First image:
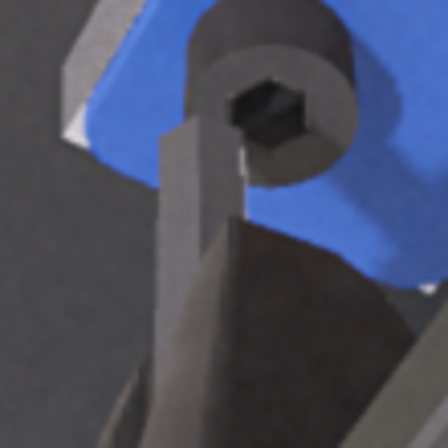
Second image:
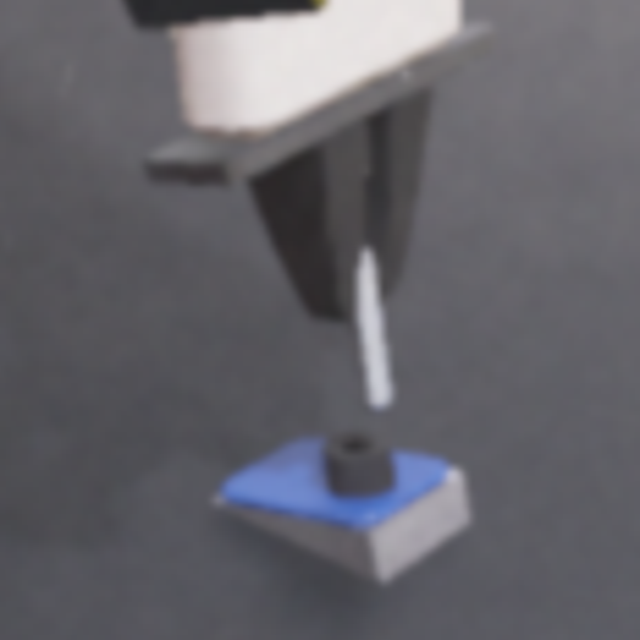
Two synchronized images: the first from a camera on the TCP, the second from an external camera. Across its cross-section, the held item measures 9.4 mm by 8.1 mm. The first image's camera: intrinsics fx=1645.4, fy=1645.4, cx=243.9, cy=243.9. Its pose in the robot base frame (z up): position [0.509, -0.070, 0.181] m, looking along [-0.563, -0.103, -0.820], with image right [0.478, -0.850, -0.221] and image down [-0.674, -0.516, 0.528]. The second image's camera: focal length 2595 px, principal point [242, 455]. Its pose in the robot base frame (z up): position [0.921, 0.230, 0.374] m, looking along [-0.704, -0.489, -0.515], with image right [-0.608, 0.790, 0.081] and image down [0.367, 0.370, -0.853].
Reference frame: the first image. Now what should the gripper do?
Turn the held item 3° clockwise, as seen from its tail end. Shift the held item 7.1 mm right and 6.9 mm away from the camera. Then push it straight in.
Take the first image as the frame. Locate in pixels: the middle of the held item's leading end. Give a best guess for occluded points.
[202, 148]
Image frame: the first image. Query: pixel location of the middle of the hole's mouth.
[270, 119]
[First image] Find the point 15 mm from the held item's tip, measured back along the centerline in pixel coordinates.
[204, 242]
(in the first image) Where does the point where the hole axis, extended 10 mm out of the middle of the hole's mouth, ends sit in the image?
[271, 174]
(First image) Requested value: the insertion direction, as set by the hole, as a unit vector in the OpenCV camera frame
[0.00, -0.64, 0.77]
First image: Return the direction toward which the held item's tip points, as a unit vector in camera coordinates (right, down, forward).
[-0.03, -0.63, 0.78]
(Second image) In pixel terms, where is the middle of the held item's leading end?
[374, 401]
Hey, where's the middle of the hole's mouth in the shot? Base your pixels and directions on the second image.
[357, 444]
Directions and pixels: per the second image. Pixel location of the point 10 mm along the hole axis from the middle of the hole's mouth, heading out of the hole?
[353, 410]
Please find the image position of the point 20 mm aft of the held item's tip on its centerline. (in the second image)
[364, 330]
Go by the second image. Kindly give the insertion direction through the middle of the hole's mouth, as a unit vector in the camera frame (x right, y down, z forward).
[0.12, 0.92, 0.38]
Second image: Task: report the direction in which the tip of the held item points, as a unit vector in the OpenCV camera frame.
[0.15, 0.91, 0.39]
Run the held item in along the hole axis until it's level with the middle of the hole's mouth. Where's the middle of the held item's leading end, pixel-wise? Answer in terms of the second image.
[380, 453]
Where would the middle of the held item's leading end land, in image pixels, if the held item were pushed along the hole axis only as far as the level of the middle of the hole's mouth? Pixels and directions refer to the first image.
[205, 66]
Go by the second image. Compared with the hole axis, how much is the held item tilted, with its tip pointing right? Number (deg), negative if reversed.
2
